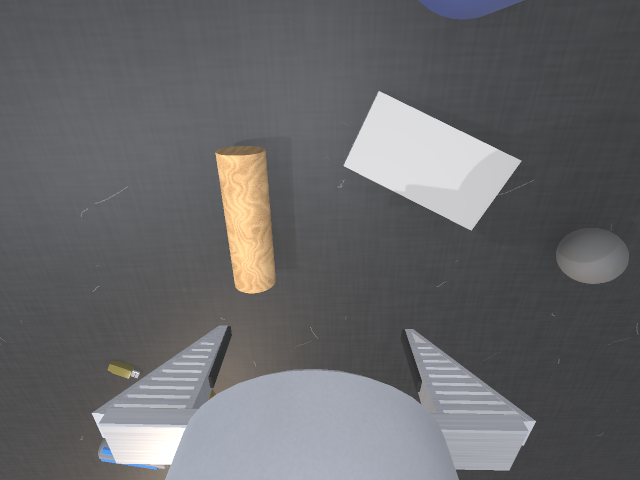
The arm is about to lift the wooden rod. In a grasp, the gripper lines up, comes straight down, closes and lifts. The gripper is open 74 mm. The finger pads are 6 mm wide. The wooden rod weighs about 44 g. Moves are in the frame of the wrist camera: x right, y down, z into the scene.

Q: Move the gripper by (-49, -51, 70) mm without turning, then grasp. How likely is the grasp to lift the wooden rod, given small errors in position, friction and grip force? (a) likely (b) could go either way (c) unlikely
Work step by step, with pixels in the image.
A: Open fingertips: (186, 222) and (299, 225)
Their height above the table: 29 mm
Way in: clear.
The fingers overlap it by 2 mm from their tips.
They meet a corner or a slope.
That's too steep for friction to hold.
Answer: c

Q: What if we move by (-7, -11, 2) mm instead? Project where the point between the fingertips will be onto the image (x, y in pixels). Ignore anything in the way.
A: (300, 304)

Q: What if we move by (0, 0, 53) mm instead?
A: (317, 306)
